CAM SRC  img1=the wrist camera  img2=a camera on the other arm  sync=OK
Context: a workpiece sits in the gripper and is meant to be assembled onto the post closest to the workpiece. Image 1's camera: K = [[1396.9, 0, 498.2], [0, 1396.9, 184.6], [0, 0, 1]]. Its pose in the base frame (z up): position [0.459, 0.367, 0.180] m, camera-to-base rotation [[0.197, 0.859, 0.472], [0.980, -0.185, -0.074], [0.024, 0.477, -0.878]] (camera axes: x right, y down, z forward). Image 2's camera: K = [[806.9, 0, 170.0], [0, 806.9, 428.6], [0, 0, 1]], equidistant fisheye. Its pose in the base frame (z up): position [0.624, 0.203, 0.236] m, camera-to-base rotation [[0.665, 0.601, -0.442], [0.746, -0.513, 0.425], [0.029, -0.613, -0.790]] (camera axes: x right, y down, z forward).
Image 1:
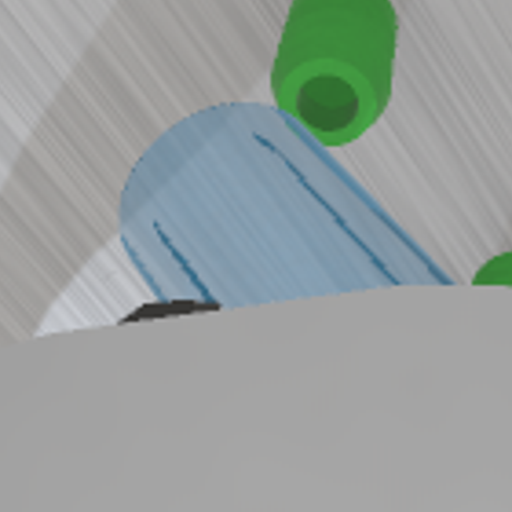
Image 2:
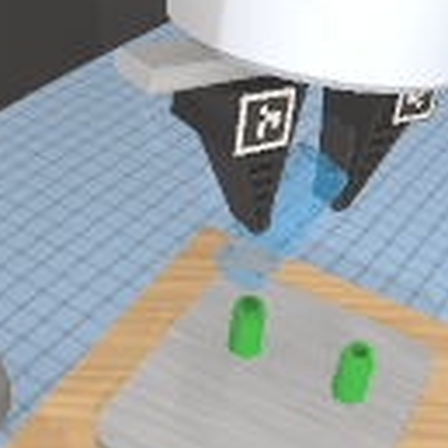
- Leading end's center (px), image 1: (222, 196)
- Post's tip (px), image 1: (327, 103)
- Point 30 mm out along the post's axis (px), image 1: (291, 286)
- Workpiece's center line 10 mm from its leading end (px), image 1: (277, 264)
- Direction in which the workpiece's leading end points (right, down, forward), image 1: [-0.54, -0.49, 0.68]
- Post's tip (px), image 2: (250, 304)
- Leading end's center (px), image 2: (236, 272)
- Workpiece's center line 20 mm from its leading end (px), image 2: (277, 220)
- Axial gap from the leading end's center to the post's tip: 16.2 mm
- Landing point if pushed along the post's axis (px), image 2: (232, 312)
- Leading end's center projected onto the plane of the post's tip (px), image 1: (249, 108)
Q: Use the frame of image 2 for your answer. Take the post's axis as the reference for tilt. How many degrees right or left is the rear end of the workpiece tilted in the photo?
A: 28° right.
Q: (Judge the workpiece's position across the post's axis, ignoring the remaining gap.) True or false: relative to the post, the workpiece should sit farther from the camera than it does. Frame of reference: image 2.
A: True
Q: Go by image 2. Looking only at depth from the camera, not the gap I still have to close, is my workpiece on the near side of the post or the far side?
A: It's on the near side.
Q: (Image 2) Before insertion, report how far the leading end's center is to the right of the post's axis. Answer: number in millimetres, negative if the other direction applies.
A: -5.1
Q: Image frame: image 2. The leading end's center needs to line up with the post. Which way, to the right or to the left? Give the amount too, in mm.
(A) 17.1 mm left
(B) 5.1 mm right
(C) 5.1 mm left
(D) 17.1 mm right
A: B
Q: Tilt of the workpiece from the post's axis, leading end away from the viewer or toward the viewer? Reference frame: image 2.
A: Toward
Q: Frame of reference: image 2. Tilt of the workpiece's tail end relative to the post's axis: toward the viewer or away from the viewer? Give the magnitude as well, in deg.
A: Away, 16 degrees
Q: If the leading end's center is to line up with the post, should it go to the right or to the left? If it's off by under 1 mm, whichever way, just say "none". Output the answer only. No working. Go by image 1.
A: Right
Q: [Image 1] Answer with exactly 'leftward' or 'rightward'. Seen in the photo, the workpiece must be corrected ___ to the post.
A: rightward
